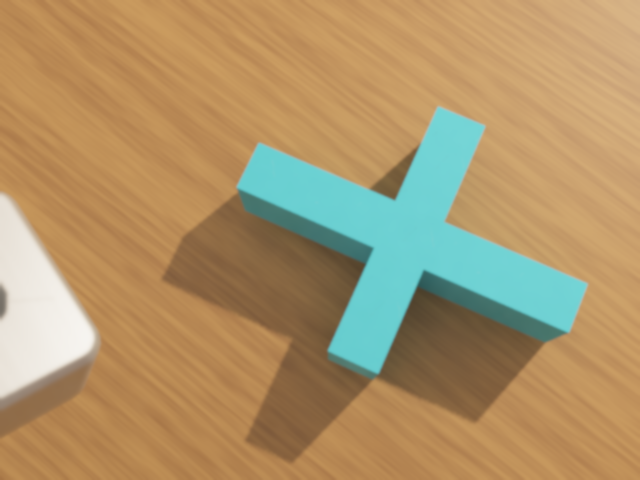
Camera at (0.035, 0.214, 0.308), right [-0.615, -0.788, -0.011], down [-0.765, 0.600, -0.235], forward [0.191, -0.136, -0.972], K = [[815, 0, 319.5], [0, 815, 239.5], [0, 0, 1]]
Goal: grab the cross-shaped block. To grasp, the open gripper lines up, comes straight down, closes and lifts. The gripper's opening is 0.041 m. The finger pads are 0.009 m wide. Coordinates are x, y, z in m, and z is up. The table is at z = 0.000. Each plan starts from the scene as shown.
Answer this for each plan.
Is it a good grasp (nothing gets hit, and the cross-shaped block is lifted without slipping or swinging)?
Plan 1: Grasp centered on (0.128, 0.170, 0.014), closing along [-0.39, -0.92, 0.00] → No
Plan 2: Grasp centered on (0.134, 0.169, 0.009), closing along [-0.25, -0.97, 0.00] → No
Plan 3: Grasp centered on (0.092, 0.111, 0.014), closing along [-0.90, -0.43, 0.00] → Yes
